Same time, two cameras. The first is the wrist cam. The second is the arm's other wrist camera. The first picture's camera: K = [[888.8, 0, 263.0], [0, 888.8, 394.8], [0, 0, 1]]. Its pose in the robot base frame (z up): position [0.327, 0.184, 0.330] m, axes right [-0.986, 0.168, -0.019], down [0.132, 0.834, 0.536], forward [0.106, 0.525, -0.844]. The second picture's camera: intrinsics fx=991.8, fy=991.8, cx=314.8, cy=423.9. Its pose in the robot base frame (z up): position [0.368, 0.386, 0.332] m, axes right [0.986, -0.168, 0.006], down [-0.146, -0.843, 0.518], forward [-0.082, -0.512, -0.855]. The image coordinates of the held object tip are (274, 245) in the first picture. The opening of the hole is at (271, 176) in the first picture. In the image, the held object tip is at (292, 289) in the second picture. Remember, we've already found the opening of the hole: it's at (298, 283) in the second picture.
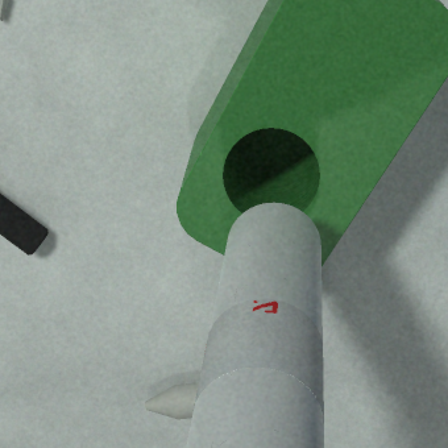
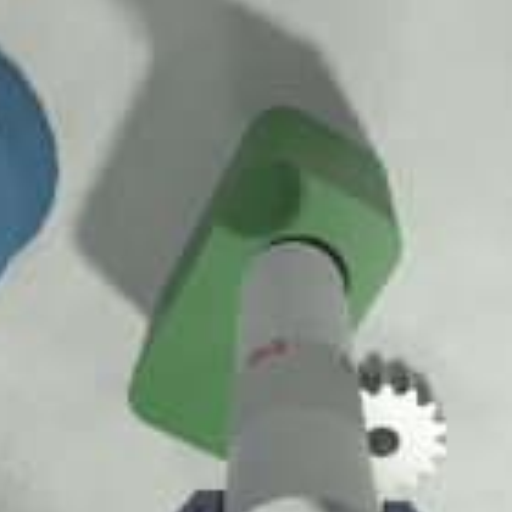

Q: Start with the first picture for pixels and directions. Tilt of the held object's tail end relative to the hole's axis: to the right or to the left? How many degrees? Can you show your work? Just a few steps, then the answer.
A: Leading end at (274, 245)
50 mm back along its center line: (266, 332)
If it were straight, that would be at (272, 327)
The difference has a component of 5.9 px to the left
At about 4.15 px/mm, that's 5.9 / 4.15 = 1.4 mm
Its tail end leans asin(1.4 / 50) = 2° that way, so its leading end points to the right
Answer: left, 2 deg
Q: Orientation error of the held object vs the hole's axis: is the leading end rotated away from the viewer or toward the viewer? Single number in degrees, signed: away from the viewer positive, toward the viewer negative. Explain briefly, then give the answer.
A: If it were straight, the held object would be seen about 23° from end-on
It's seen about 24° from end-on
Its tail end leans 24 - 23 = 1° away from the viewer, so its leading end points toward the viewer
Answer: -1
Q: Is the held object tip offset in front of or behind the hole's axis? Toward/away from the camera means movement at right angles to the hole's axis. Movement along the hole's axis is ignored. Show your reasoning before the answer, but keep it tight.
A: The first picture: leading end at (274, 245), hole at (271, 176)
The second picture: leading end at (292, 289), hole at (298, 283)
Let g be the gap along the axis, d the offset away from the first picture's camera, and s the offset to the right in the first picture
s ≈ 1.5 mm
In the first picture it looks 19.3 mm out along the axis: 0.32 g + 0.95 d - 0.01 s = 19.3
In the second picture it looks 1.6 mm out along the axis: 0.39 g - 0.92 d + 0.01 s = 1.6
Solving: g = 29.0 mm, d = 10.6 mm
Answer: behind
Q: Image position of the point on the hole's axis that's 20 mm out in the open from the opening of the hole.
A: (270, 199)
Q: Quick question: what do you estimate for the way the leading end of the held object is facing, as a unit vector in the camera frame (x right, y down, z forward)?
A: [0.05, -0.56, 0.83]
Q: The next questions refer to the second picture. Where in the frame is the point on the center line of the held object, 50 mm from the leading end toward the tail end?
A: (295, 376)
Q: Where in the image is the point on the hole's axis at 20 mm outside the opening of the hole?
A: (297, 312)
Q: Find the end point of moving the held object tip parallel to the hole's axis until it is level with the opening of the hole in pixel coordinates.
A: (293, 249)
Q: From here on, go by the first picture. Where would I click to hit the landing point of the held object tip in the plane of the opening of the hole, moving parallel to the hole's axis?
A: (275, 209)
